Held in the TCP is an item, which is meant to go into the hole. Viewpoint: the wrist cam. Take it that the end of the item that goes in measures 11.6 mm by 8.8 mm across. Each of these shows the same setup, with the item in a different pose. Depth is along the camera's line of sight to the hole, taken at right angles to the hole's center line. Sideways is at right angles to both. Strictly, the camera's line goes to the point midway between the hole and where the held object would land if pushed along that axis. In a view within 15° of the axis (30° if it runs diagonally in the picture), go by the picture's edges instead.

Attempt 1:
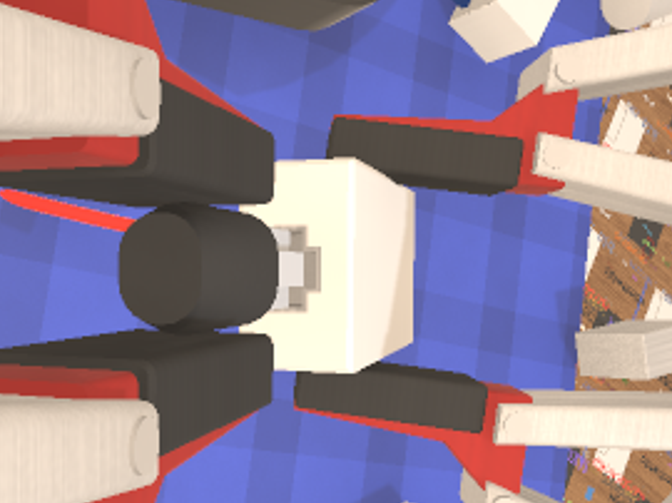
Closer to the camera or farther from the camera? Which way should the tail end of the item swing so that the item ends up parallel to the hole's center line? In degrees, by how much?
0°

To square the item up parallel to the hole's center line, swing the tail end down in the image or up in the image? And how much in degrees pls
0°

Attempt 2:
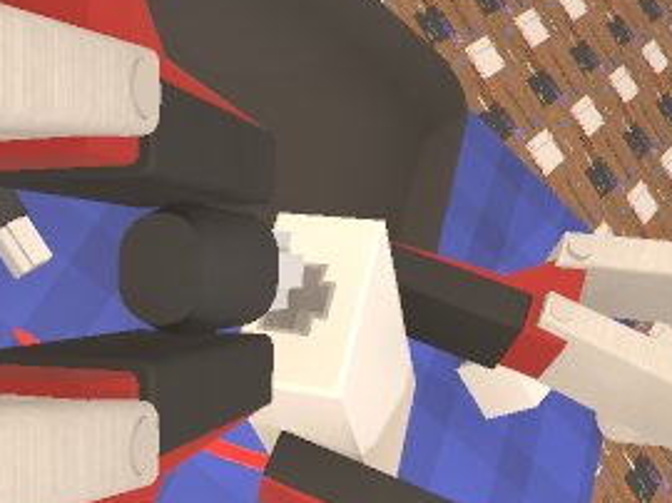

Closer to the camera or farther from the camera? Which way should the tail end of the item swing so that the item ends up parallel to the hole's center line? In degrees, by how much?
farther, 30°

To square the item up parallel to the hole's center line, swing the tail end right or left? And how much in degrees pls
right, 16°

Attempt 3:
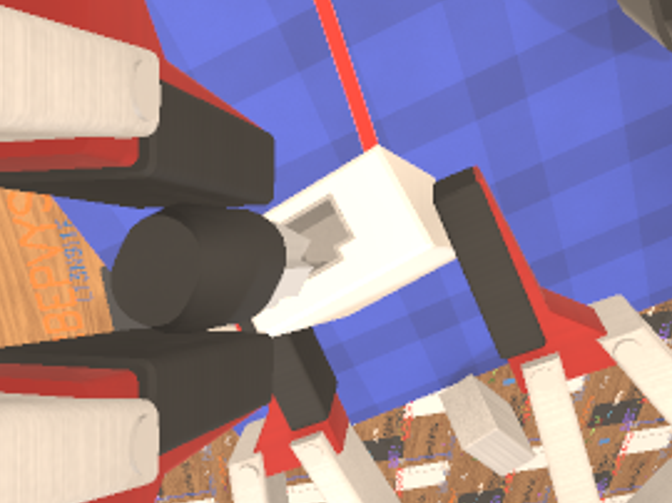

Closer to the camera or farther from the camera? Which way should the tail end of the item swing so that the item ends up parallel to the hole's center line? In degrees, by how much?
closer, 1°

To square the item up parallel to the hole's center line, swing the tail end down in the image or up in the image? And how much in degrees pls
up, 1°

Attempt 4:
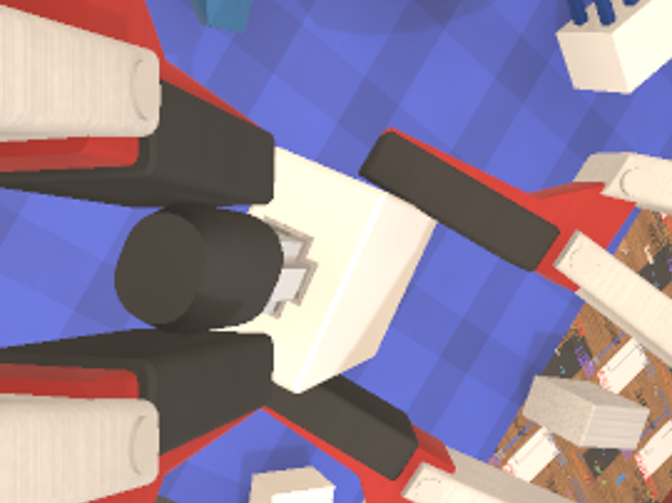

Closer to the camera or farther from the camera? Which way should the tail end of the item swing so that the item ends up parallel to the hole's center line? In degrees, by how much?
0°

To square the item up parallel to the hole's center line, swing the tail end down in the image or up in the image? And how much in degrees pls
0°

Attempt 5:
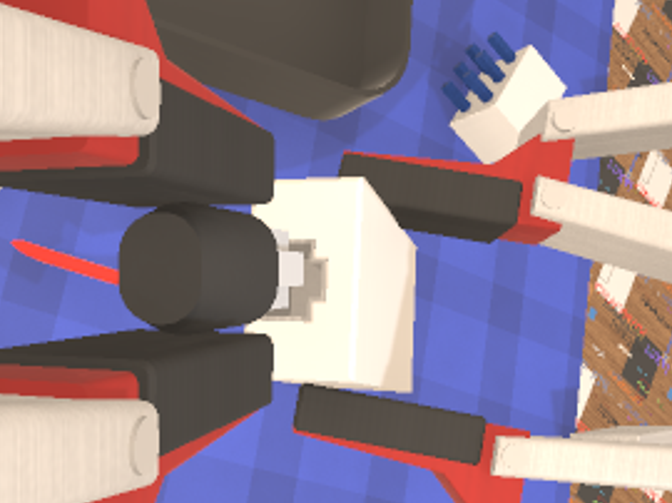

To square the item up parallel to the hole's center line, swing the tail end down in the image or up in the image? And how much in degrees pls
up, 8°

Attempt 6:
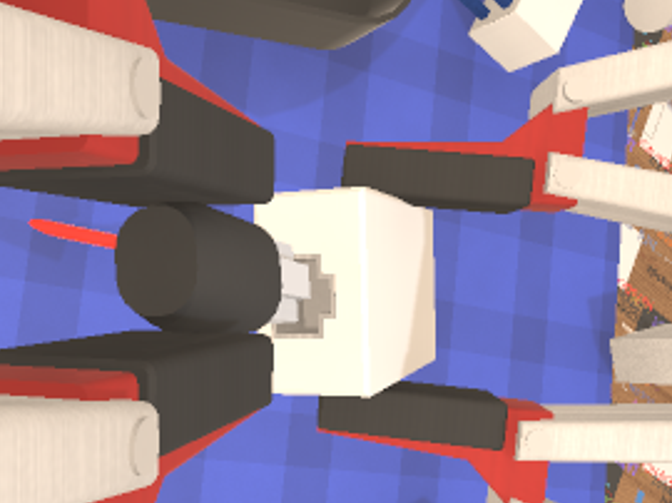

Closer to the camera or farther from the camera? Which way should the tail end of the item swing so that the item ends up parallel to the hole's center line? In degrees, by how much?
farther, 1°

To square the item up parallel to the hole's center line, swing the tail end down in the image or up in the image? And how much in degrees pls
down, 5°

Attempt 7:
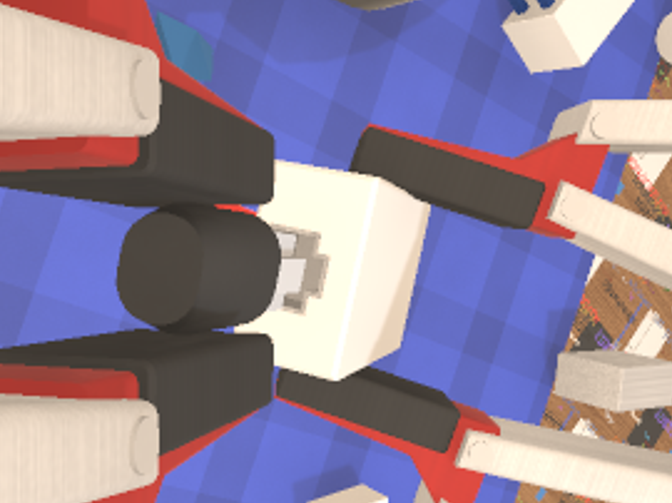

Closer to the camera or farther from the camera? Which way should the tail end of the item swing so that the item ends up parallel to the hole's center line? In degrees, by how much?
0°

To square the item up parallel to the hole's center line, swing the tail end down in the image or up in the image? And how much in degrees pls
0°

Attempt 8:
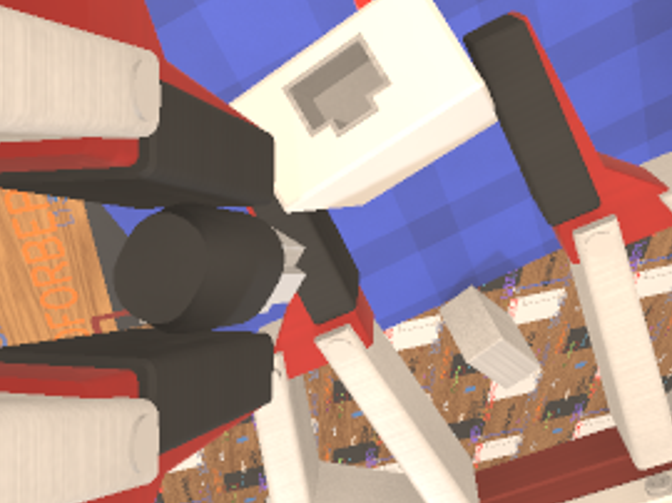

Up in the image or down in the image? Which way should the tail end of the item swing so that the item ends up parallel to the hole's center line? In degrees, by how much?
down, 5°

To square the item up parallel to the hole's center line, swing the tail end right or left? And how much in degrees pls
right, 1°
